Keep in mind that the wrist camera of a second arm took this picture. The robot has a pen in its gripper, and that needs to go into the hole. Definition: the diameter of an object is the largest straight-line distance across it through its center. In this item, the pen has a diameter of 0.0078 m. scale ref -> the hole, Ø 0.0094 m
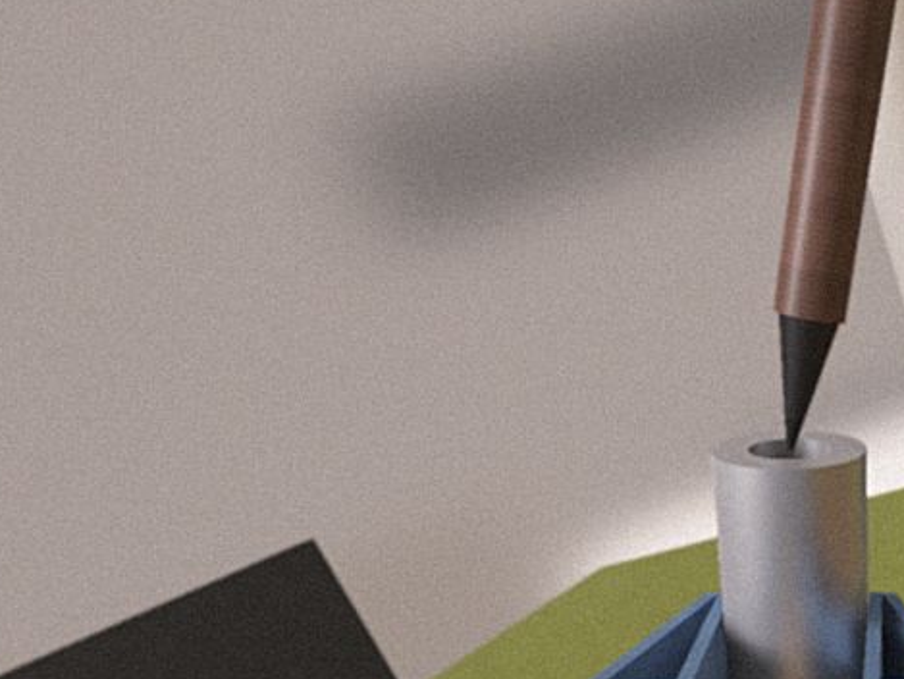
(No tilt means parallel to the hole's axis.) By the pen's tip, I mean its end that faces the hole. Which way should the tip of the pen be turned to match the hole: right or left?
Right
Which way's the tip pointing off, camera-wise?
Toward the camera.
